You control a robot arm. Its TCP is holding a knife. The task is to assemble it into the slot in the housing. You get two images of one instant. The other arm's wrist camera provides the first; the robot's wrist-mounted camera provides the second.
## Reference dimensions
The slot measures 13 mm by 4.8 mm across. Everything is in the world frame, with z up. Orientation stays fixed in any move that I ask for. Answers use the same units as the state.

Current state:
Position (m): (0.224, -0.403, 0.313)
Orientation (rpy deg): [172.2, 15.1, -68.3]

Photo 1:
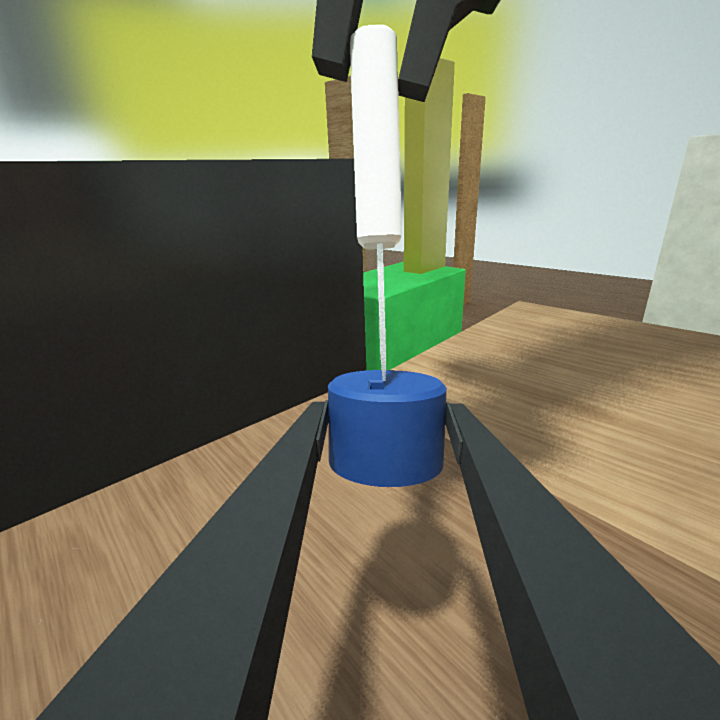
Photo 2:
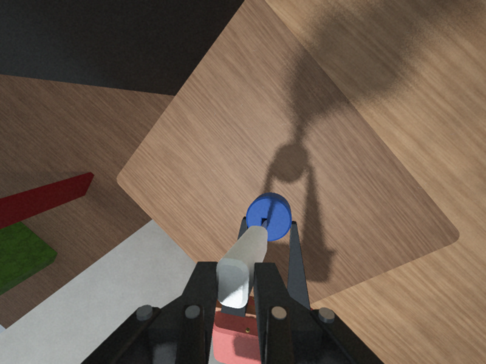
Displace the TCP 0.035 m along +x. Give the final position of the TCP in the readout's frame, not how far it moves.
(0.259, -0.403, 0.313)
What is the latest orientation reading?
[172.2, 15.1, -68.3]
